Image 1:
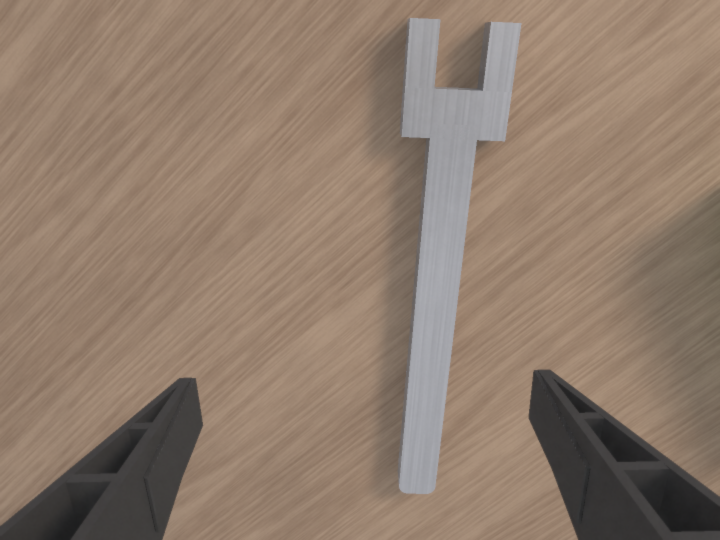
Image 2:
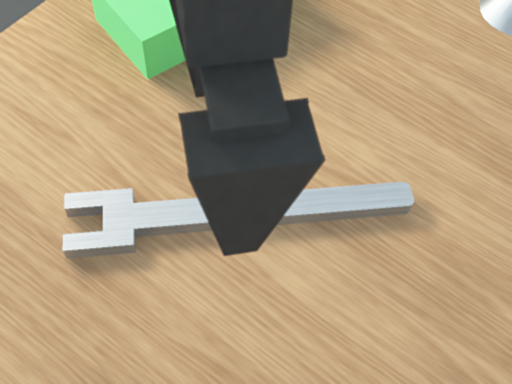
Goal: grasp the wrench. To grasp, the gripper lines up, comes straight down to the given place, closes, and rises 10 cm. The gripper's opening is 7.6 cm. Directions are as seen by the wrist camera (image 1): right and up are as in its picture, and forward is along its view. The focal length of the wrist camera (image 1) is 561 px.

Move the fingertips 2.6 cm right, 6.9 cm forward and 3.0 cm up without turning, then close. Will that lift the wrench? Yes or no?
No

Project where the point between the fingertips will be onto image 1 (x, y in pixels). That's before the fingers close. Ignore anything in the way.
(436, 267)

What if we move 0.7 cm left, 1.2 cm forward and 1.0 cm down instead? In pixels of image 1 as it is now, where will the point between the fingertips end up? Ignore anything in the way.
(335, 428)

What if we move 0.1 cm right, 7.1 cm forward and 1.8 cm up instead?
(367, 303)

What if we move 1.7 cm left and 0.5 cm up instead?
(290, 376)

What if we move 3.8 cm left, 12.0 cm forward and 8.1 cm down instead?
(277, 519)

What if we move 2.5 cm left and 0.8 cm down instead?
(258, 433)

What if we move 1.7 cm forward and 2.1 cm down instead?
(364, 462)

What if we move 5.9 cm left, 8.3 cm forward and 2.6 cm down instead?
(206, 417)

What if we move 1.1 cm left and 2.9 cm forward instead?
(326, 374)
